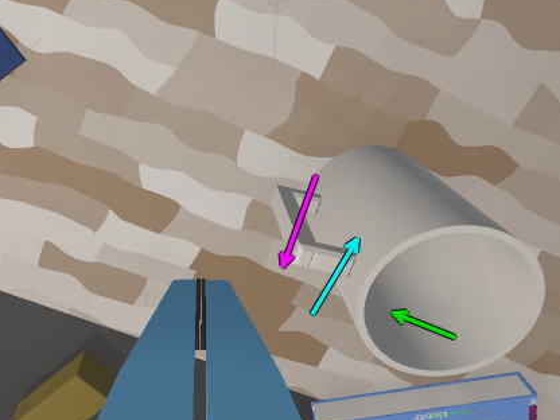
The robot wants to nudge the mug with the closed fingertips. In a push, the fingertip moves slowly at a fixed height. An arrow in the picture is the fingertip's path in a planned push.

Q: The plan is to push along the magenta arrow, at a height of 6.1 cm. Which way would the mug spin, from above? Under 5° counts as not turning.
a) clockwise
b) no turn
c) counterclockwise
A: c
